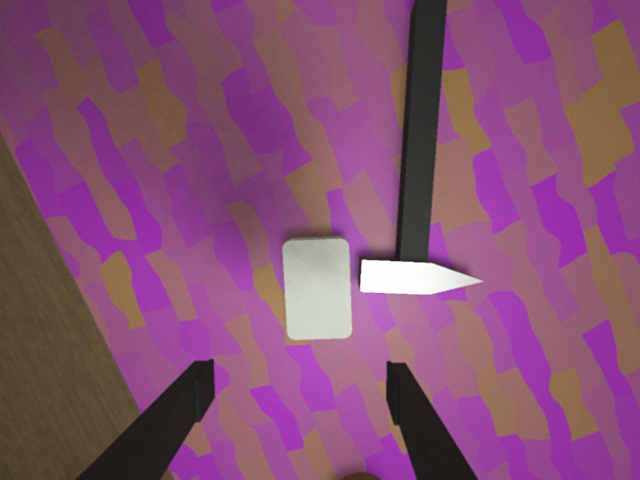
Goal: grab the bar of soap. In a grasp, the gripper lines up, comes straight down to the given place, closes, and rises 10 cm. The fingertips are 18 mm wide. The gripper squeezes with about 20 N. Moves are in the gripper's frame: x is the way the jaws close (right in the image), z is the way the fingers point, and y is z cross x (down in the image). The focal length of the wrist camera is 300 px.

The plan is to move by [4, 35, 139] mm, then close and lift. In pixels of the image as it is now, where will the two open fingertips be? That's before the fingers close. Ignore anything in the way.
[277, 329] and [359, 330]

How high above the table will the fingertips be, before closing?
11 mm

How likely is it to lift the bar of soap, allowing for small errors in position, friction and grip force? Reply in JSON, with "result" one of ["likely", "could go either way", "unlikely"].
{"result": "likely"}

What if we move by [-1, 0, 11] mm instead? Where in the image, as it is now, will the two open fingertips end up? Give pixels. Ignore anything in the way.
[220, 365] and [379, 367]

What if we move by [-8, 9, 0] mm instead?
[198, 396] and [367, 398]

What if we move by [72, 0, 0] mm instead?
[379, 379] and [555, 381]

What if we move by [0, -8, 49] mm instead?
[244, 319] and [370, 320]
